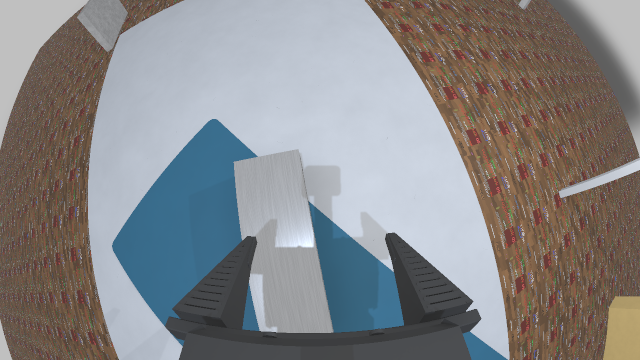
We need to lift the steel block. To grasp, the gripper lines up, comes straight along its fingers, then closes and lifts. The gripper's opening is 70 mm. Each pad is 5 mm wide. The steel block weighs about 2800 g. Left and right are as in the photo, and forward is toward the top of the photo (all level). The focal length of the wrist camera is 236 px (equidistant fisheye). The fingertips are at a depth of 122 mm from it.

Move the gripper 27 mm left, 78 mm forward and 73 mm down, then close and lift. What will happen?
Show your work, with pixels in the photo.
Open fingertips: (254, 154) and (329, 152)
Their height above the table: 30 mm
Way in: a finger hits the steel block at (251, 160).
Answer: A finger hits the steel block on the way in.

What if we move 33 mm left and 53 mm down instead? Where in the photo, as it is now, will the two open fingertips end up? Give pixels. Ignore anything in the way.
(234, 238) and (323, 239)

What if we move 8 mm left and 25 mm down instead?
(255, 239) and (363, 237)

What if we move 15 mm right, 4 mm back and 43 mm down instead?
(293, 246) and (389, 242)

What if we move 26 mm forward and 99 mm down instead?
(284, 214) and (357, 212)

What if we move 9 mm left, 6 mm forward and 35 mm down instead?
(258, 230) and (359, 229)

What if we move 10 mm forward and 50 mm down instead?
(274, 227) and (367, 225)

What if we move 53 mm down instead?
(275, 240) and (366, 238)

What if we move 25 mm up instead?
(242, 238) and (399, 234)
